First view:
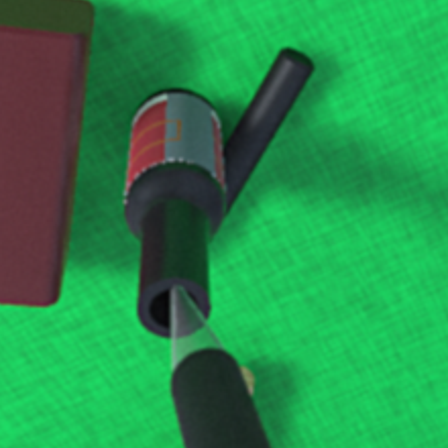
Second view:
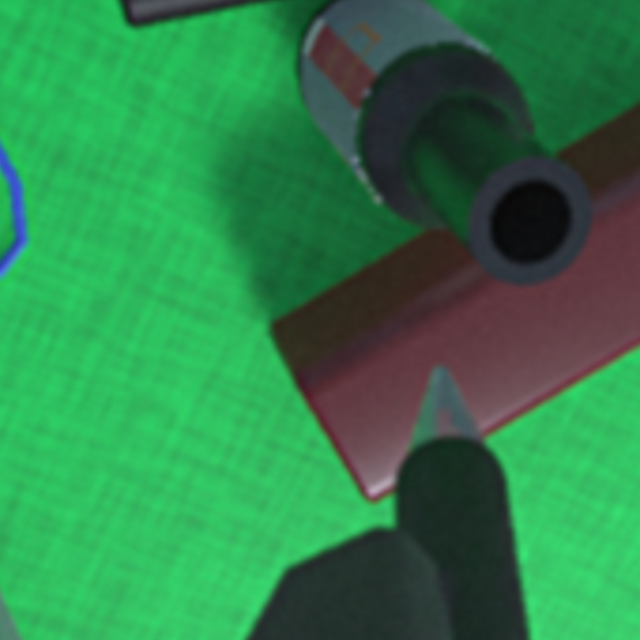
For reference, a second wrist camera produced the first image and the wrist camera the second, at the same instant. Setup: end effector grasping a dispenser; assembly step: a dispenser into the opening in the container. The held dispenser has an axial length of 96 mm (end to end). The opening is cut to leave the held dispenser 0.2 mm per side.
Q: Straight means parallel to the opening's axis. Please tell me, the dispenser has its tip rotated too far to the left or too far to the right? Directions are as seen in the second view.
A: Too far to the right.
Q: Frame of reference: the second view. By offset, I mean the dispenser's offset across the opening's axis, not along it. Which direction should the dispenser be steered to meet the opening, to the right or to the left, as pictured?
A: It should be steered to the right.
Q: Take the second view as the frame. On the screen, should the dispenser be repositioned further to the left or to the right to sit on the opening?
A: It should be repositioned further to the right.
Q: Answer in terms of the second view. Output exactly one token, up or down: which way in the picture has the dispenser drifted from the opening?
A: down
